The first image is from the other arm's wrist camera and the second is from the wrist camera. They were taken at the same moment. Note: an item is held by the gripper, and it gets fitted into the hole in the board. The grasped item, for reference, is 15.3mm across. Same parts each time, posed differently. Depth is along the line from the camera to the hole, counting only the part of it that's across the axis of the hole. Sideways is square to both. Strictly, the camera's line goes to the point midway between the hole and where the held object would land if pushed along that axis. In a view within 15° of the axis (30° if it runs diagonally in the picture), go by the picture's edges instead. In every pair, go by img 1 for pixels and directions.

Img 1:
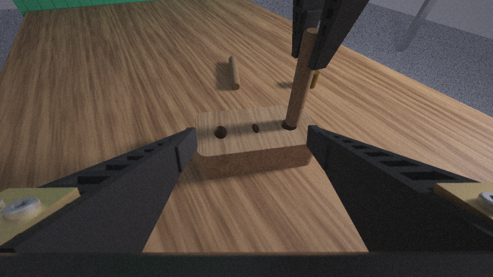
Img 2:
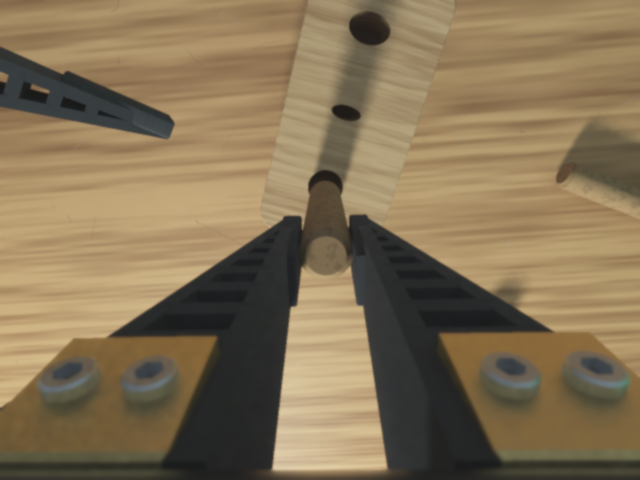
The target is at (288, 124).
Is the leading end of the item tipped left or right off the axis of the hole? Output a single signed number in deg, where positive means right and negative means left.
+1.5
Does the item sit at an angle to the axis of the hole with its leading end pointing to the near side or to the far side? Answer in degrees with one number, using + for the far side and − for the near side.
+1.7
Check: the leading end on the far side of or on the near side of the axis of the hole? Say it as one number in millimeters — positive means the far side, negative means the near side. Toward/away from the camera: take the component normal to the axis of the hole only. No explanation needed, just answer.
+3
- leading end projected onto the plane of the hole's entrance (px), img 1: (291, 123)

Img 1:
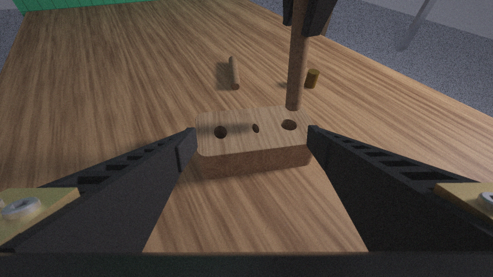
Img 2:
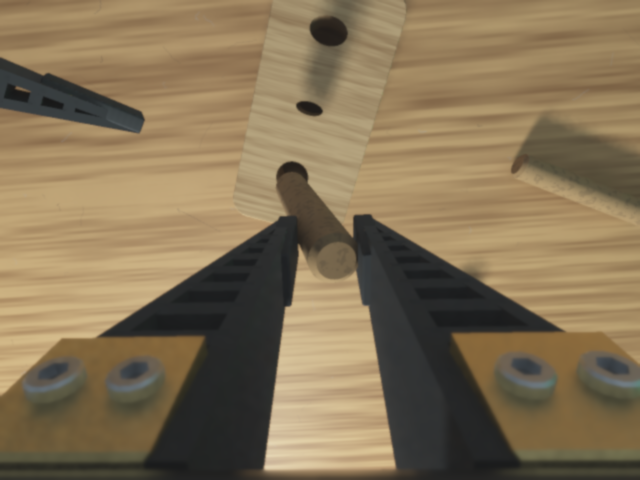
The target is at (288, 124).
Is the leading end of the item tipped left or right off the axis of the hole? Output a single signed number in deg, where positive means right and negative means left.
+8.0
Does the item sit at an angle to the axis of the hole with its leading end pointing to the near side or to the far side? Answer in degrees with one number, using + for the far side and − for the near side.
-9.1
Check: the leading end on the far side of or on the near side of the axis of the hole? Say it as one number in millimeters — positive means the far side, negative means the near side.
+1
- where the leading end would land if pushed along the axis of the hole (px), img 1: (288, 124)

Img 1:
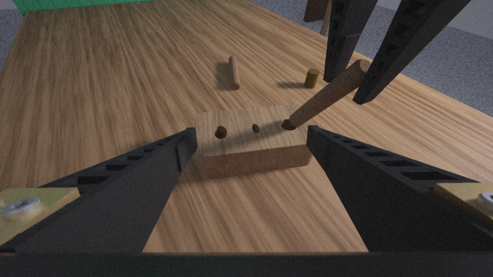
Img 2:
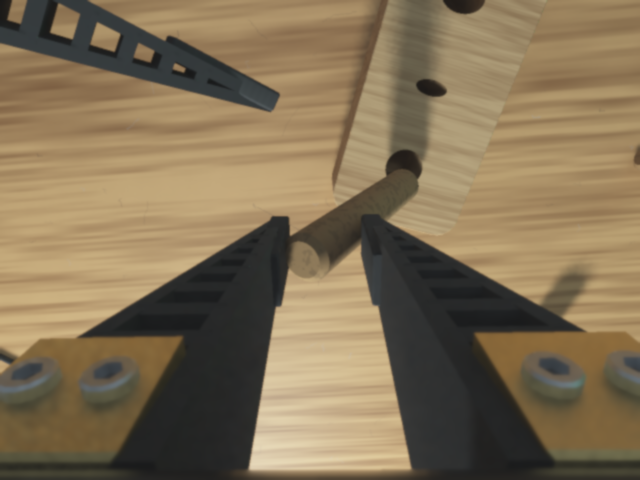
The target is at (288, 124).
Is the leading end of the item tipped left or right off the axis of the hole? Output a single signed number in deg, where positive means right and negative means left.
-21.3
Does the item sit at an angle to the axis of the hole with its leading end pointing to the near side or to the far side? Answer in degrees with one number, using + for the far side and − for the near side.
+19.0
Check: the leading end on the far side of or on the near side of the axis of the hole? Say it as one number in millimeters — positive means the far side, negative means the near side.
+5
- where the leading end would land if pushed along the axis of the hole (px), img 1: (294, 122)

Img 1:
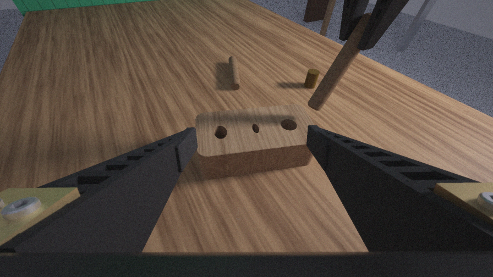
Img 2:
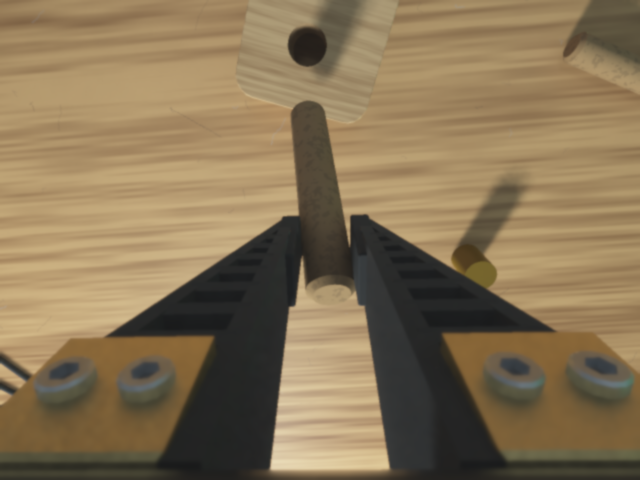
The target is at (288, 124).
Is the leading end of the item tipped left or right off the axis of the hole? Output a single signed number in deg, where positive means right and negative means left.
-14.6
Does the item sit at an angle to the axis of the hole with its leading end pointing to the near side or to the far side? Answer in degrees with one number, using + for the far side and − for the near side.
-26.4
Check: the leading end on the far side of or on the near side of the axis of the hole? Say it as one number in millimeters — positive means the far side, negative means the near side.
+21
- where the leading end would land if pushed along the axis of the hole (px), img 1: (309, 117)

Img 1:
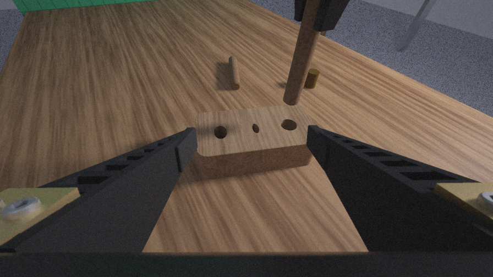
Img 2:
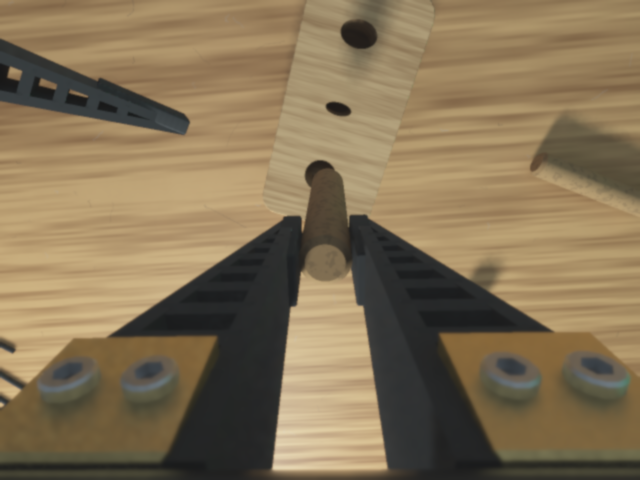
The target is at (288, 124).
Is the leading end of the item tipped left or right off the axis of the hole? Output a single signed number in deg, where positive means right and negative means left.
-1.2
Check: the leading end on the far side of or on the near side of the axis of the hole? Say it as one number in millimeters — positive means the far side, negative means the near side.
+1
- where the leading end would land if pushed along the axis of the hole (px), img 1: (285, 122)
